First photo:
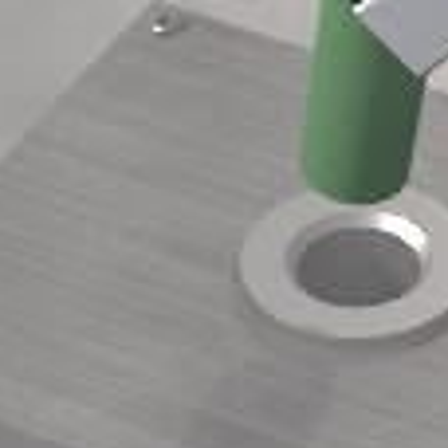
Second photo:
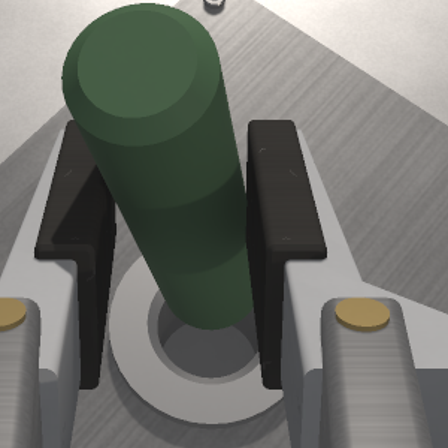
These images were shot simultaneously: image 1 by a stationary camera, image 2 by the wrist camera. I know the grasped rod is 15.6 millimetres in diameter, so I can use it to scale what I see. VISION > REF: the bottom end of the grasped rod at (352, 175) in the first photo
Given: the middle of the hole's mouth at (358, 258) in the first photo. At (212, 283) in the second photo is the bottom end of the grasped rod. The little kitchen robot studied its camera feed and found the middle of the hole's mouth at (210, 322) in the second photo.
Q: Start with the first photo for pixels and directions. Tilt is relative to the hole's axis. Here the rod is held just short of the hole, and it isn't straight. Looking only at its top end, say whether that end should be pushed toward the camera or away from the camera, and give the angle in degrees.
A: Away from the camera, 5.9°
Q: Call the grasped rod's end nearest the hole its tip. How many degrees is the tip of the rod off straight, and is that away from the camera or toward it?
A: 5.9°, away from the camera
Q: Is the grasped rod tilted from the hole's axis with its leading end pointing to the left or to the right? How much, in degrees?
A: Left, 8.7 deg
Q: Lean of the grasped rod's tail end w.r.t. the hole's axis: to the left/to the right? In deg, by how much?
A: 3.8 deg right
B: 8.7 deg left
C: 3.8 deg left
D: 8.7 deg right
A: D
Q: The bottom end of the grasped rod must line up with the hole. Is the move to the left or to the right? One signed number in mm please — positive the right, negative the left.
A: 0
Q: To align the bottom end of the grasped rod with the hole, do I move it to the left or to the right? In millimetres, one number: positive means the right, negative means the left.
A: 0
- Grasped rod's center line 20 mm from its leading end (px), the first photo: (370, 67)
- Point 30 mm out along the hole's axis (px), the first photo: (350, 86)
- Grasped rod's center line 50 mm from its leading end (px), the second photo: (170, 159)
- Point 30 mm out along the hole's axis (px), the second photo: (215, 242)
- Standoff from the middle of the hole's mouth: 15 mm
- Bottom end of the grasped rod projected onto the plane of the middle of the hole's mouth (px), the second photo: (210, 320)
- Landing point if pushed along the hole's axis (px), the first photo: (356, 258)
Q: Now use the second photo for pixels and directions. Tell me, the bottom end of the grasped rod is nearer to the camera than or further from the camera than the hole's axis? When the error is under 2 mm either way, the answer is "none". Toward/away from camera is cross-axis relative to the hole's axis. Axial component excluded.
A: none
